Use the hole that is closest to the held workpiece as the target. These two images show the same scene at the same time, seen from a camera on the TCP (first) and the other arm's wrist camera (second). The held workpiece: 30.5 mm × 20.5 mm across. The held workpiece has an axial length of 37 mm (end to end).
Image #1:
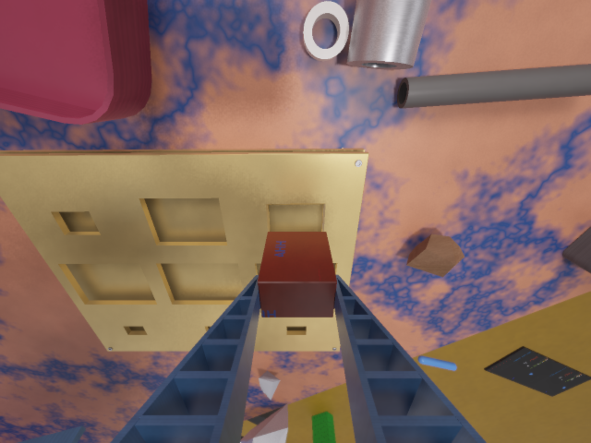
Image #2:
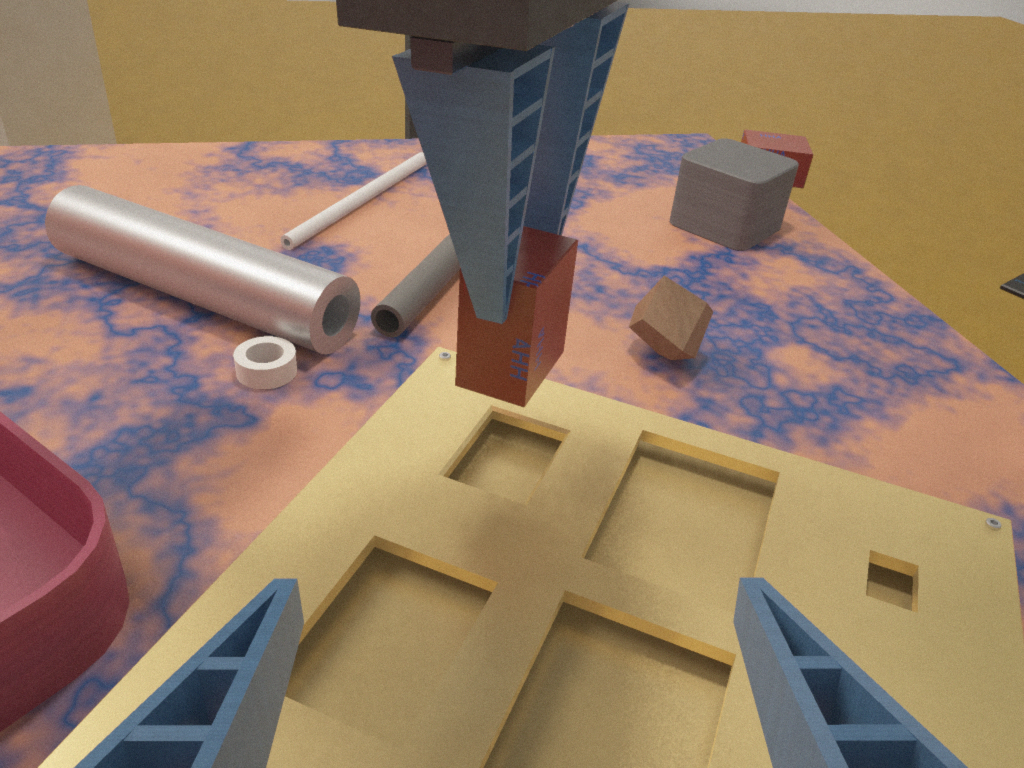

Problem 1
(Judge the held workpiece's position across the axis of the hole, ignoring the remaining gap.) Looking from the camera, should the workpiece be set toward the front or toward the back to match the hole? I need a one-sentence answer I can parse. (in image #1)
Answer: It should be set toward the back.
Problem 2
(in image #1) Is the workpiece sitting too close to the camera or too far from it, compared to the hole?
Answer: Too close
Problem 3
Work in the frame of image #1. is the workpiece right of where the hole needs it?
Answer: yes
